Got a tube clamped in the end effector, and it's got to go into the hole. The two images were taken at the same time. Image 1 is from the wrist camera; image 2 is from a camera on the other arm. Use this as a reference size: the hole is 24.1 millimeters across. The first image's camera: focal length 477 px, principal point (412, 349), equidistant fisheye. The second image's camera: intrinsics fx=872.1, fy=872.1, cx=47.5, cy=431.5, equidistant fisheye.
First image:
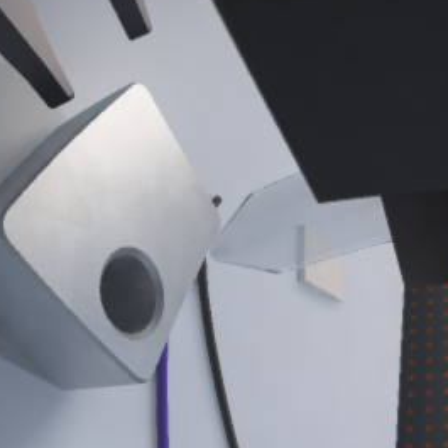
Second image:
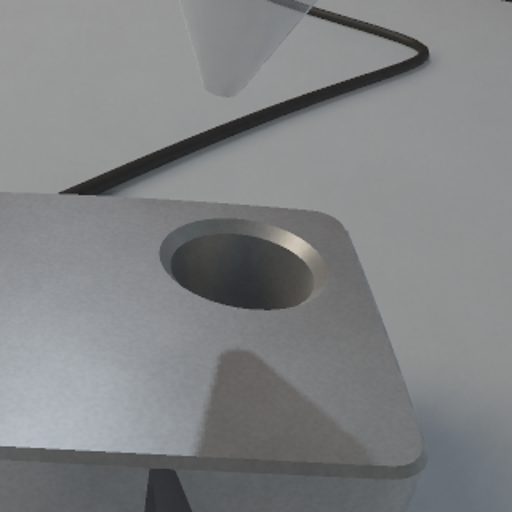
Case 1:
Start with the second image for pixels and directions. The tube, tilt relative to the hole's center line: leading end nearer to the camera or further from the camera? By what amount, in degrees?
9 degrees further

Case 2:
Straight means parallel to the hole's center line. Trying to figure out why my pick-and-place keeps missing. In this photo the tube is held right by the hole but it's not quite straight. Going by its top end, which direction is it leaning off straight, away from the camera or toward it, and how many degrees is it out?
Toward the camera, 9°

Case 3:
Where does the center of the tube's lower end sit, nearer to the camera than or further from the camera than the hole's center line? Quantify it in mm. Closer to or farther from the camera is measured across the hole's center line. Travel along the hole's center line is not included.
2.6 mm nearer

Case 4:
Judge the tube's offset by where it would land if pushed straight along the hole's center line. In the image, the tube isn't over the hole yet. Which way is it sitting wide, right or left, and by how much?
Left, 6.9 mm

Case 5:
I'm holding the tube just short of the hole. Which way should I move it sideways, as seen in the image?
Right.

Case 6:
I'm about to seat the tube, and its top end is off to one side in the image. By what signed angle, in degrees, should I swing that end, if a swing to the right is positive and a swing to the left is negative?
-6°

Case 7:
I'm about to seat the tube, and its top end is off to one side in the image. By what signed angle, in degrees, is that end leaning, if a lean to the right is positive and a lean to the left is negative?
6°
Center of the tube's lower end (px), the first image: (216, 252)
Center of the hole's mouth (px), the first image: (133, 292)
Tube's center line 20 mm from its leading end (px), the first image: (270, 231)
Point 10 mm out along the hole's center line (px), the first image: (156, 287)
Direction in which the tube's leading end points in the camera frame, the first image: [-0.91, 0.15, 0.40]
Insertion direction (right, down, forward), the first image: [-0.97, 0.10, 0.23]
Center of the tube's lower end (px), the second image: (221, 87)
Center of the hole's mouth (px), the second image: (244, 260)
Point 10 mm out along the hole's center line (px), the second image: (252, 207)
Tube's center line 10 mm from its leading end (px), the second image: (234, 27)
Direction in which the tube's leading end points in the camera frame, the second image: [-0.06, 0.59, 0.80]
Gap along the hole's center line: 30.2 mm
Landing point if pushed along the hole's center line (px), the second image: (201, 262)
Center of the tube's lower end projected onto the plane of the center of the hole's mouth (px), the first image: (140, 272)

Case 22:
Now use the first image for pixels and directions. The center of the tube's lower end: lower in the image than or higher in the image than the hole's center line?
Higher
